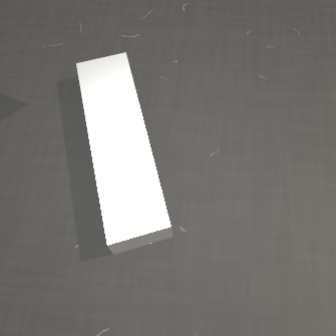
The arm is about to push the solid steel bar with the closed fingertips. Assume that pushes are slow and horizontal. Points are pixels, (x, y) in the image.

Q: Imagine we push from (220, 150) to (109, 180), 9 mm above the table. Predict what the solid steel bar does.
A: It slides, and turns clockwise by about 30° (seen from above).
